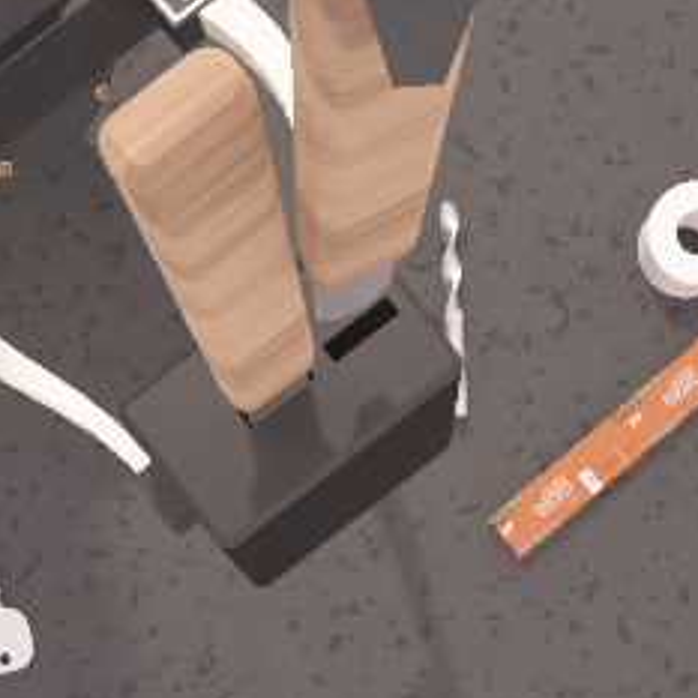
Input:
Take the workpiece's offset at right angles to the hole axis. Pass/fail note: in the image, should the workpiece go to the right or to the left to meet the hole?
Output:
To the right
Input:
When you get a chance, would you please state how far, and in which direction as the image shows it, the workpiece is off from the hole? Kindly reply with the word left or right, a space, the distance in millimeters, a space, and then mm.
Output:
left 1.7 mm
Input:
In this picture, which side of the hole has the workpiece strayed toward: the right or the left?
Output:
It has strayed toward the left.
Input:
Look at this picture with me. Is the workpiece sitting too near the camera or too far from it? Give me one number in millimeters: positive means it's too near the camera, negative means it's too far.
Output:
+1.1 mm
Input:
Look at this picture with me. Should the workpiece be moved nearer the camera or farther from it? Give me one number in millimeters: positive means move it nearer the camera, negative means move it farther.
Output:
-1.1 mm
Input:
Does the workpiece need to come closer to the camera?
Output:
No.
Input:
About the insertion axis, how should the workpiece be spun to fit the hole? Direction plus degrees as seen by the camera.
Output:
CCW 10°
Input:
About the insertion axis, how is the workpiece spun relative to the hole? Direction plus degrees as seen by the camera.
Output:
CW 10°
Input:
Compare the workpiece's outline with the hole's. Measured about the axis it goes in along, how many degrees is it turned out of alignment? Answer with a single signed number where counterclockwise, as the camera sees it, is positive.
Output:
-10 degrees
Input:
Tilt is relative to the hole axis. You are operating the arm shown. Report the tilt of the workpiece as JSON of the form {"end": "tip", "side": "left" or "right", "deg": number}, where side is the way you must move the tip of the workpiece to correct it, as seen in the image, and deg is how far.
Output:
{"end": "tip", "side": "right", "deg": 4}
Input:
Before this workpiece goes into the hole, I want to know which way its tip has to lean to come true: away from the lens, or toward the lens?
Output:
Toward the lens
